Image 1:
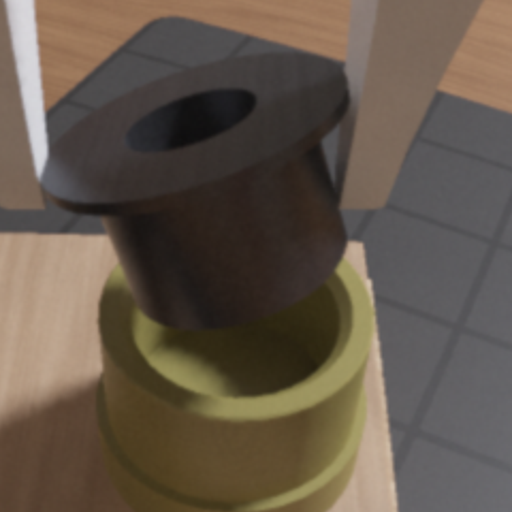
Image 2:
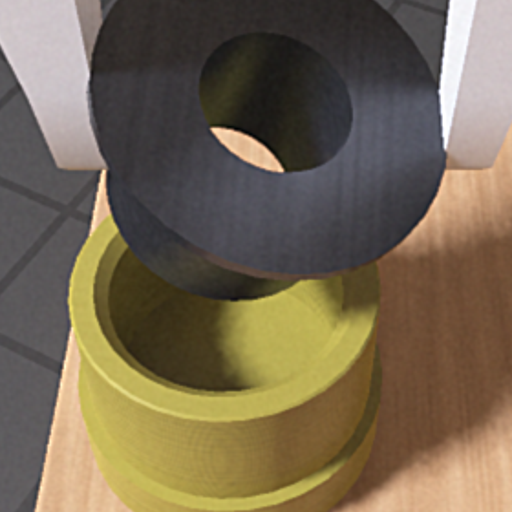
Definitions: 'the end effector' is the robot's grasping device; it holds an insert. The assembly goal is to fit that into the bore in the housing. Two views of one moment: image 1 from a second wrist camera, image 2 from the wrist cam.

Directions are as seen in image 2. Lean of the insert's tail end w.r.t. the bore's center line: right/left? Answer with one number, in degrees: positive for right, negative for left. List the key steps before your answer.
Leading end at (224, 189)
20 mm back along its center line: (266, 119)
If it were straight, that would be at (218, 84)
The difference has a component of 45.2 px right
At about 7.89 px/mm, that's 45.2 / 7.89 = 5.7 mm
Its tail end leans asin(5.7 / 20) = 17° that way, so its leading end points left
Final answer: +17
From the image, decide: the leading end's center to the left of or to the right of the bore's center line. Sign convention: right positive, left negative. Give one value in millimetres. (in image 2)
+0.6
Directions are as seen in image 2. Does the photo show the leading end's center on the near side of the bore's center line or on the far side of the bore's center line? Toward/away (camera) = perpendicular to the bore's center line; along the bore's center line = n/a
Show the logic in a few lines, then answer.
Image 2: leading end at (224, 189), bore at (225, 282)
Image 1: leading end at (239, 261), bore at (236, 307)
Let g be the gap along the axis, d the offset away from image 2's camera, and s the offset to the right in image 2
s ≈ 0.6 mm
In image 2 it looks 13.2 mm out along the axis: 0.6 g + 0.8 d = 13.2
In image 1 it looks 6.9 mm out along the axis: 0.69 g - 0.72 d - 0.1 s = 6.9
Solving: g = 15.3 mm, d = 5.0 mm
Final answer: Far side
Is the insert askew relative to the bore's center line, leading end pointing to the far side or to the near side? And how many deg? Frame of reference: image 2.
Far side, 15°
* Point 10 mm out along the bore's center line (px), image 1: (238, 264)
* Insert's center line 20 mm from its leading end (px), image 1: (199, 146)
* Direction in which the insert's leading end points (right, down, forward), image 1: [0.30, 0.83, 0.47]
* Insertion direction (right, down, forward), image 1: [0.00, 0.72, 0.69]
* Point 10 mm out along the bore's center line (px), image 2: (222, 240)
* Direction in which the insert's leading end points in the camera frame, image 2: [-0.30, 0.41, 0.86]
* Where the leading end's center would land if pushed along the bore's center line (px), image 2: (227, 256)
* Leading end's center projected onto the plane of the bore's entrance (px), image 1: (236, 329)
